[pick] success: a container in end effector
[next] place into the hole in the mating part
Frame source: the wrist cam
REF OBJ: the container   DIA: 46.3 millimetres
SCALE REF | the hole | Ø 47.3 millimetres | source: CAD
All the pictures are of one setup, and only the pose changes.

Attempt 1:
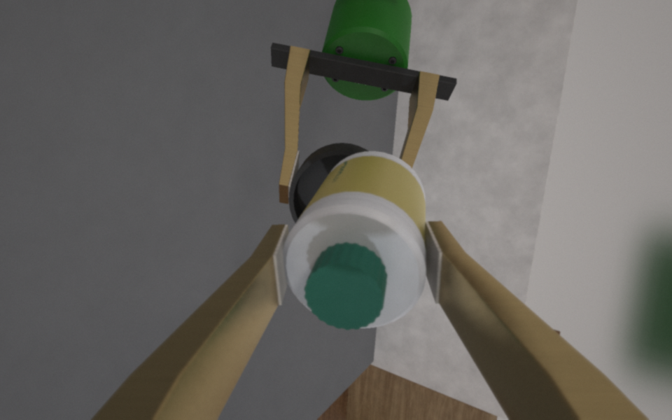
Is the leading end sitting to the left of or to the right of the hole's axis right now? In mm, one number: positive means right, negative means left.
15.5
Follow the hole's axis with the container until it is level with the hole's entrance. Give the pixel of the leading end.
[371, 190]

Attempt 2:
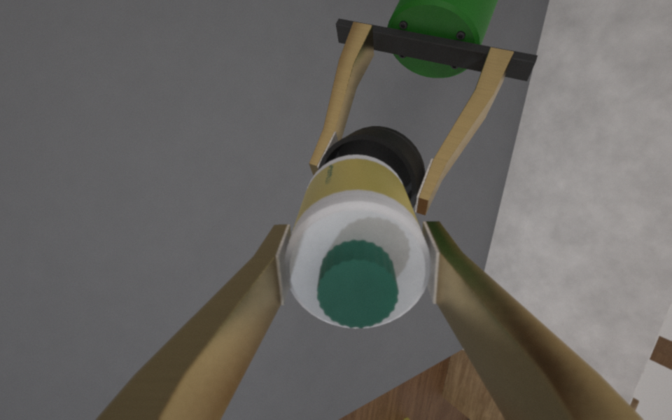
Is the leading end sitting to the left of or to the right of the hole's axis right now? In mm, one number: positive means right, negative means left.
1.5
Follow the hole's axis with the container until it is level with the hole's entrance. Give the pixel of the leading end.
[367, 190]

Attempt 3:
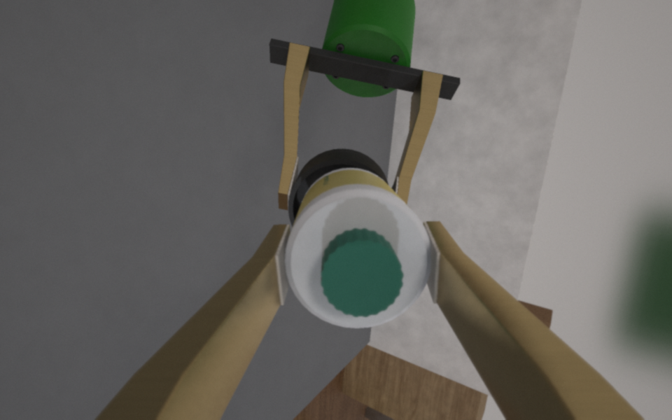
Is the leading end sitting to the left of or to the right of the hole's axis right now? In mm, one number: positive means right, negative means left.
4.4
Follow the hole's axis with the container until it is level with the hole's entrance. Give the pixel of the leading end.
[349, 208]
